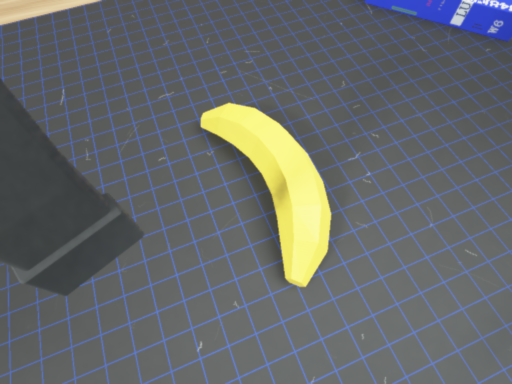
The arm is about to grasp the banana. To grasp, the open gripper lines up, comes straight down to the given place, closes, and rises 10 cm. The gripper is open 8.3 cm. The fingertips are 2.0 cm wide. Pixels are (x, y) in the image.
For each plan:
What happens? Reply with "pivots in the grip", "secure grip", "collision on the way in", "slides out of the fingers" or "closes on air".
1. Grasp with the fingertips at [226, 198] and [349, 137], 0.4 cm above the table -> secure grip
